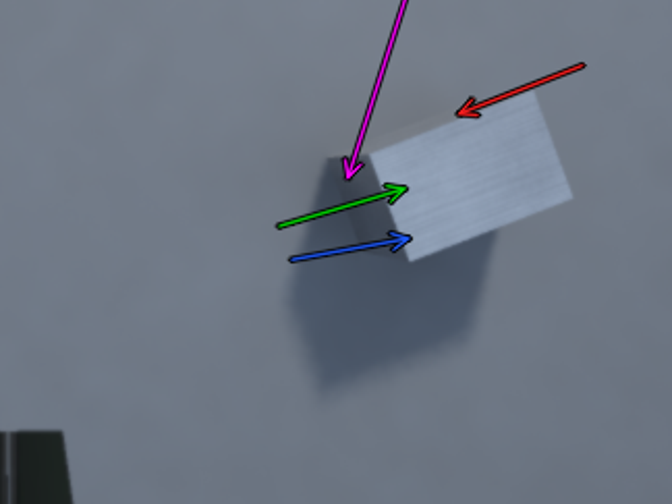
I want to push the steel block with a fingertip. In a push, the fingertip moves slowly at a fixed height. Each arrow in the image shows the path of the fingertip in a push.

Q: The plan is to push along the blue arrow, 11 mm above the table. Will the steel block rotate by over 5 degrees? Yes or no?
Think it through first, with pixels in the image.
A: The push goes from [291, 259] to [408, 238].
In the image, it goes mostly right.
The center of mass is at [442, 176]. Projected to the push's height, it's at [435, 176].
The push's line passes below the center of mass.
Pushing right, below the center of mass, turns it counterclockwise.
Answer: Yes
